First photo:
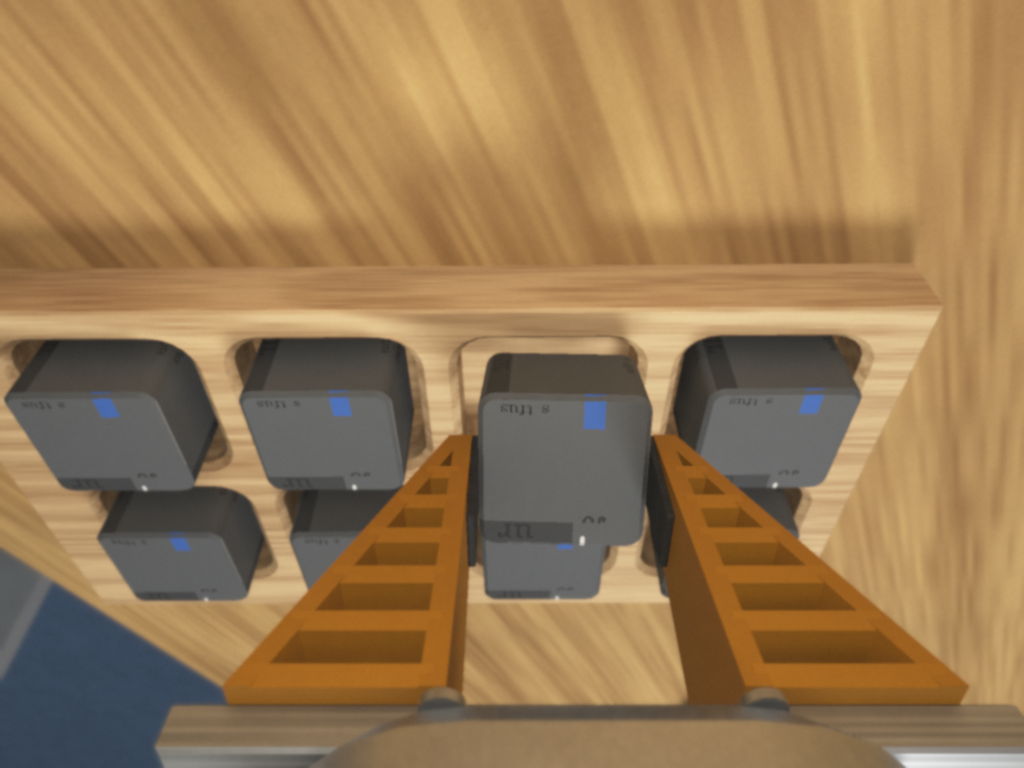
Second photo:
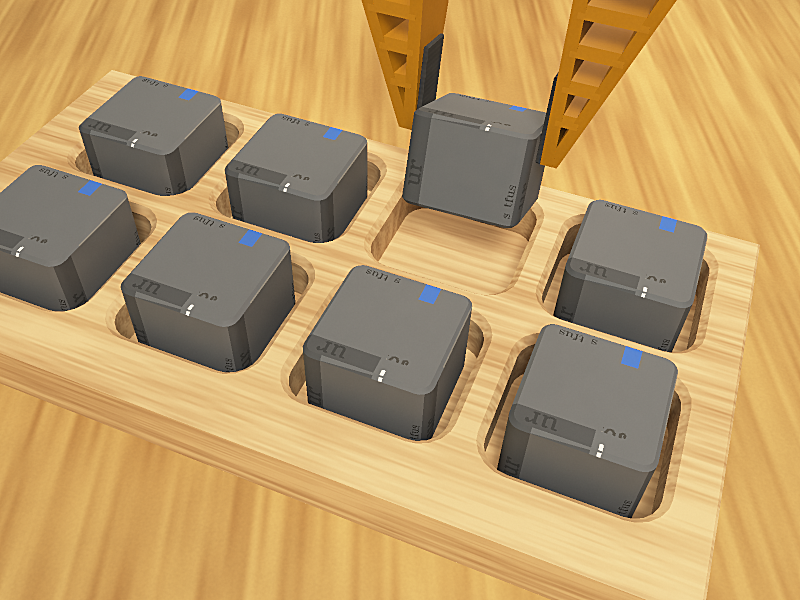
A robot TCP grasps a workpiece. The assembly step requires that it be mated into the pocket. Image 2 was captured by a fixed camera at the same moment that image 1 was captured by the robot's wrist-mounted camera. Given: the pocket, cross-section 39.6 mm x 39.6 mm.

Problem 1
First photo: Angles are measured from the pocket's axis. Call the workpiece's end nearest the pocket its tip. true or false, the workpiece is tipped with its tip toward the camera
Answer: false
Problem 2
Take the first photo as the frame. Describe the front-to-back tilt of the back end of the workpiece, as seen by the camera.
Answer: Leaning toward the camera
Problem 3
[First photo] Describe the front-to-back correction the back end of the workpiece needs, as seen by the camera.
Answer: Leaning away from the camera
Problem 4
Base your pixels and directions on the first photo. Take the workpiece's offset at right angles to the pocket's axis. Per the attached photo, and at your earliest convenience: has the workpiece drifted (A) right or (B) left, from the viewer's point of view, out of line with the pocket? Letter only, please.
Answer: A
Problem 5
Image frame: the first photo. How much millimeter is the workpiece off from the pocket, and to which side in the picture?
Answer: 3 mm to the right
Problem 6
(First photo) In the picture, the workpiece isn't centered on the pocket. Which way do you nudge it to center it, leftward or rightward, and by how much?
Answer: Leftward, 3 mm
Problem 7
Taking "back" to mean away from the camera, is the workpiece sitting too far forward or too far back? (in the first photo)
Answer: too far forward
